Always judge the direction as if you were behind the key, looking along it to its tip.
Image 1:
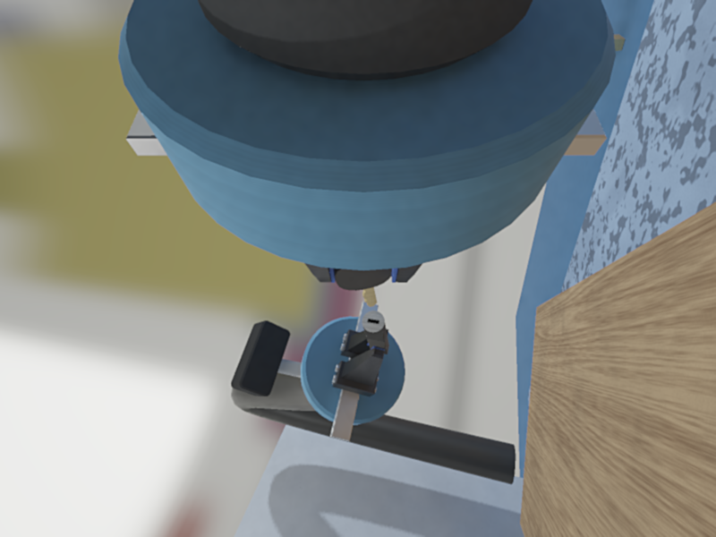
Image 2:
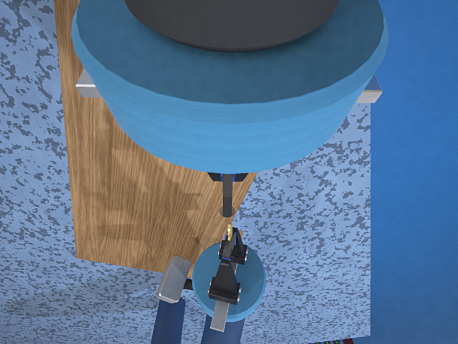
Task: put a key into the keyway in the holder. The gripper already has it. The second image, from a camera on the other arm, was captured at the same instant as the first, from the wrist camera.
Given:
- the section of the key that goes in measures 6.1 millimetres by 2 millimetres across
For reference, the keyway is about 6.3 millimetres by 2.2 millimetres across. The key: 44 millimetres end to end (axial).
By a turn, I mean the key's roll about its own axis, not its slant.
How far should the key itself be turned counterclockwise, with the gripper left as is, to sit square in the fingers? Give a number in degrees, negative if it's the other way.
-10
